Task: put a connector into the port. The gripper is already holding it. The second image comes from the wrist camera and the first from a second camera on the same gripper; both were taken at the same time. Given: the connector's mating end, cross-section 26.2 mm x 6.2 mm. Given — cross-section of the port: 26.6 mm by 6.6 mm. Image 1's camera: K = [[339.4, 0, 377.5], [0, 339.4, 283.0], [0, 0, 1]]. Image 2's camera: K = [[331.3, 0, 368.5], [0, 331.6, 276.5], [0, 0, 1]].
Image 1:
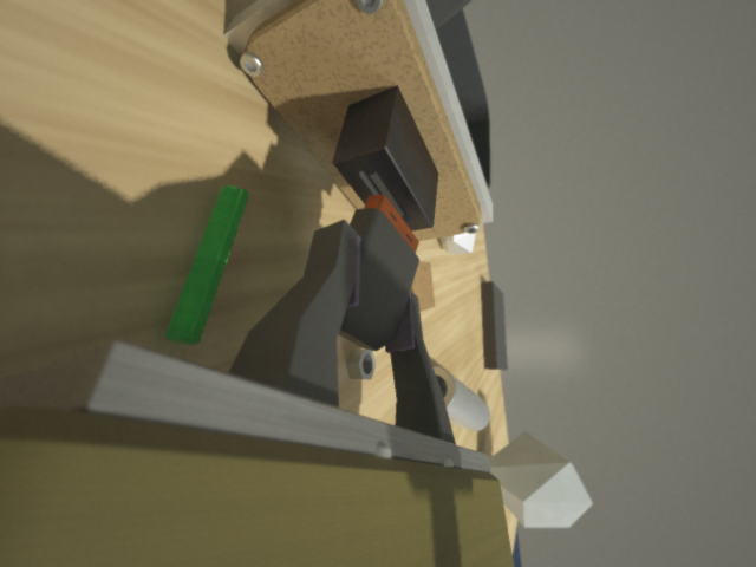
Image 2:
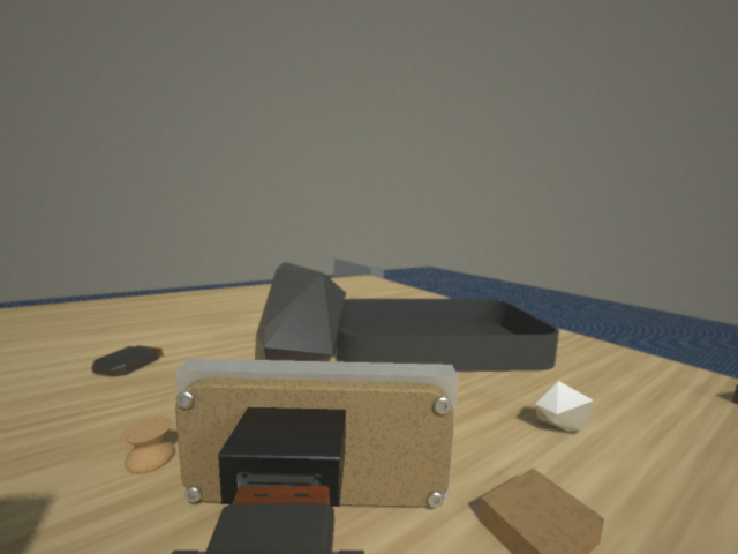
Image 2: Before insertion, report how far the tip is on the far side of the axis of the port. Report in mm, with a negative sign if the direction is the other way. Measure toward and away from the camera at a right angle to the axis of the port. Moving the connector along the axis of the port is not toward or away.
-3.4

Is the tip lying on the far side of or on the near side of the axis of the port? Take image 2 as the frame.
Near side

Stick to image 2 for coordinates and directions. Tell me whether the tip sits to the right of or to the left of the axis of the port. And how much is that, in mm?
Right, 2.5 mm

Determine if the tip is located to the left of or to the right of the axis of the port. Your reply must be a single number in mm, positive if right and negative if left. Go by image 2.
2.5

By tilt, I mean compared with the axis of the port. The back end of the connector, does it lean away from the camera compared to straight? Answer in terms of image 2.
Yes

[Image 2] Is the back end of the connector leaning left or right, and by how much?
Right, 4°

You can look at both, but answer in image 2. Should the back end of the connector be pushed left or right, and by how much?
Left, 4°
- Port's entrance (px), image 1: [387, 198]
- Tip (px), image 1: [395, 220]
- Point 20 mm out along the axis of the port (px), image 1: [377, 250]
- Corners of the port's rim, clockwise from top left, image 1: [357, 172], [376, 167], [412, 221], [395, 224]
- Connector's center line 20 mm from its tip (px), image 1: [376, 275]
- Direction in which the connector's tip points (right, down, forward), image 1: [0.31, -0.89, 0.33]
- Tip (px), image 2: [284, 493]
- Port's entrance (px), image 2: [279, 482]
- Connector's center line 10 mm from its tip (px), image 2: [276, 529]
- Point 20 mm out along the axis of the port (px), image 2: [258, 543]
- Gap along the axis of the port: 6.8 mm
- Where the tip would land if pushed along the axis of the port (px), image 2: [289, 475]
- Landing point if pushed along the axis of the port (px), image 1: [398, 203]

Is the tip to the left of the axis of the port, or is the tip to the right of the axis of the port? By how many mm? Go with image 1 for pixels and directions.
Right, 3.9 mm

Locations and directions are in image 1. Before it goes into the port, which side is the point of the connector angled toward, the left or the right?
It's angled toward the right.

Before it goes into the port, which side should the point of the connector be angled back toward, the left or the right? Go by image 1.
It should be angled back toward the left.

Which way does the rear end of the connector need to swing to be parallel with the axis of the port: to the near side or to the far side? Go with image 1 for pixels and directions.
Near side

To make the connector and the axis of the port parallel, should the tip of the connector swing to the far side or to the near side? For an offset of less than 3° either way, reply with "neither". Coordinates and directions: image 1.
Far side
